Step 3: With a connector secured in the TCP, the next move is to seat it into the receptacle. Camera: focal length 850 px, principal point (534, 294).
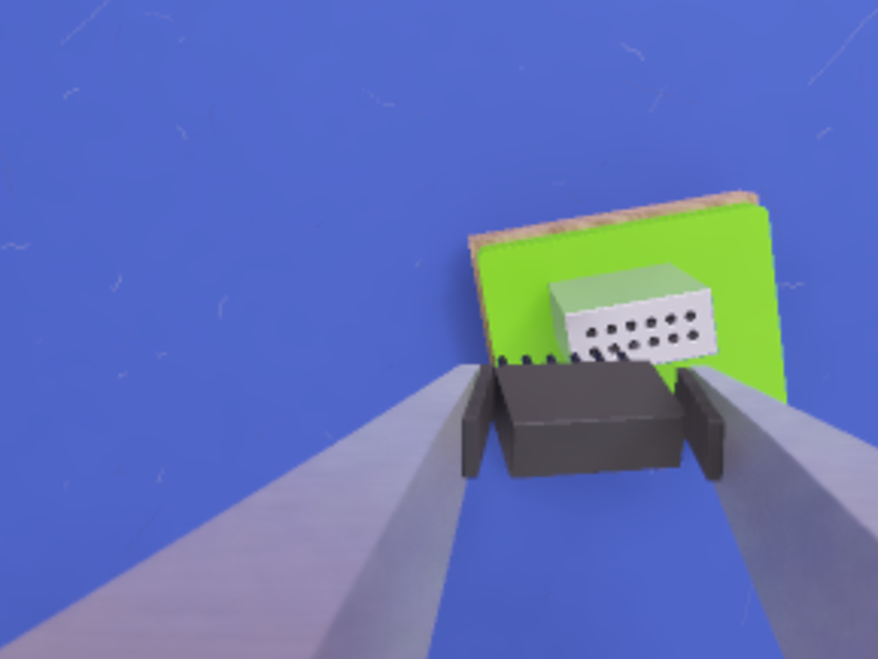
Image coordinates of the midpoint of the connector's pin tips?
(561, 368)
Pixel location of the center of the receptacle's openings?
(642, 334)
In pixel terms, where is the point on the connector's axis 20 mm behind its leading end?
(585, 417)
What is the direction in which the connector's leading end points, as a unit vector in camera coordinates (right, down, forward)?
[-0.20, -0.38, 0.90]
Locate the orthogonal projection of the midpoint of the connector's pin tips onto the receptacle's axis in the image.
(678, 374)
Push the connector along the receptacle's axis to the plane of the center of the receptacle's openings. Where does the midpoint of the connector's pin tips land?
(544, 328)
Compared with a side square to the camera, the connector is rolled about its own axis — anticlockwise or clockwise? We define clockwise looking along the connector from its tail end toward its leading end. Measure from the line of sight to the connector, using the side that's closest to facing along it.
Clockwise
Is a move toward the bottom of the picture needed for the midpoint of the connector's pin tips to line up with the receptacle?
Yes
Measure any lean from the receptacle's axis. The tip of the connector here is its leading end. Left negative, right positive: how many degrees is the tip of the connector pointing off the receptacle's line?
-6°
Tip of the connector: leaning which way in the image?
Left
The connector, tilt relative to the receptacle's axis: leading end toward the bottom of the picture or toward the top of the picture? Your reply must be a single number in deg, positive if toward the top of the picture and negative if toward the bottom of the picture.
+12
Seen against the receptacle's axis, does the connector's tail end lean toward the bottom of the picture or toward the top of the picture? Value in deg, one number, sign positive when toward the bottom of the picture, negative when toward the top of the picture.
+12
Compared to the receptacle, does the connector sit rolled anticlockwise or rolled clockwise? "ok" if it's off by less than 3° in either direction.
Clockwise
